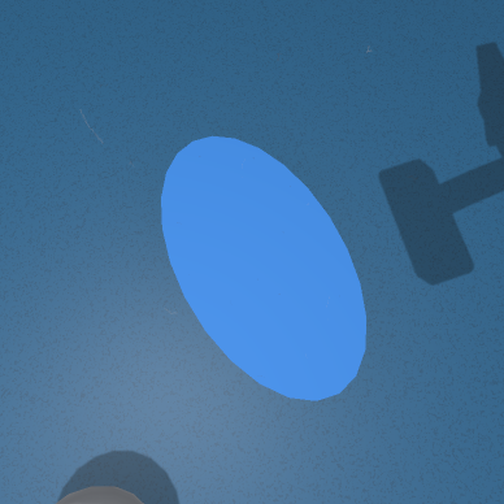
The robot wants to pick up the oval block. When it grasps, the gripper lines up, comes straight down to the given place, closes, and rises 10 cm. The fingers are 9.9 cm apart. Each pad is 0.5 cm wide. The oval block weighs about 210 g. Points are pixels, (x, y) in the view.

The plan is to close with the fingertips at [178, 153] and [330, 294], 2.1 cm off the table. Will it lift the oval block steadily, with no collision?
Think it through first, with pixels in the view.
Way in: a finger hits the oval block at [343, 287].
Answer: No
